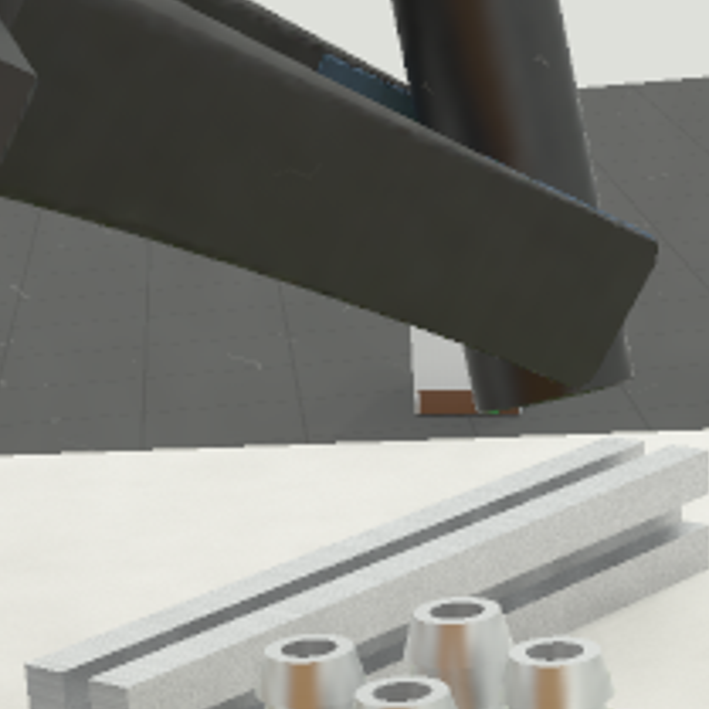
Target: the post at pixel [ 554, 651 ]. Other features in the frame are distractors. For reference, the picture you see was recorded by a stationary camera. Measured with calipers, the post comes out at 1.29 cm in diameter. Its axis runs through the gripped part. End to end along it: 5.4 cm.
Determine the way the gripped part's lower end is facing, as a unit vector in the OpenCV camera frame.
[0.22, 0.96, 0.16]

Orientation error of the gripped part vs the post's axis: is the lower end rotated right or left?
right

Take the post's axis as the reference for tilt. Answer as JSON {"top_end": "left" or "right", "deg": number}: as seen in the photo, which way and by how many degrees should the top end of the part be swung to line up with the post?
{"top_end": "right", "deg": 9.0}

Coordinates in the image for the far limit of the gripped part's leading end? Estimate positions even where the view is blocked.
[557, 392]

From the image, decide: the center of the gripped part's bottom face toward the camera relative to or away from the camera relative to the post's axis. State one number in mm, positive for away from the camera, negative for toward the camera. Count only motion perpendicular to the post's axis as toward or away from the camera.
7.4

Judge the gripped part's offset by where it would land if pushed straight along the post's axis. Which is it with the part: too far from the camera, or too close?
Too far from the camera, 7.4 mm.

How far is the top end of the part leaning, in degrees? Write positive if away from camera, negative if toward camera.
+10.8°

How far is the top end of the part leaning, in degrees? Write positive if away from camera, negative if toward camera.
+10.8°

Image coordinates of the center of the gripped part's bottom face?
[555, 396]

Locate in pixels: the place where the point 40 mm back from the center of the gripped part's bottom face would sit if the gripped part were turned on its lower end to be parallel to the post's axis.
[539, 19]

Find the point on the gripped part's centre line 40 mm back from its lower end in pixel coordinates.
[480, 27]

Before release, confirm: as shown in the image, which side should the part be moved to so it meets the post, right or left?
Left

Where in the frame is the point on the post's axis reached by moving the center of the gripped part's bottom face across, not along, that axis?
[544, 413]
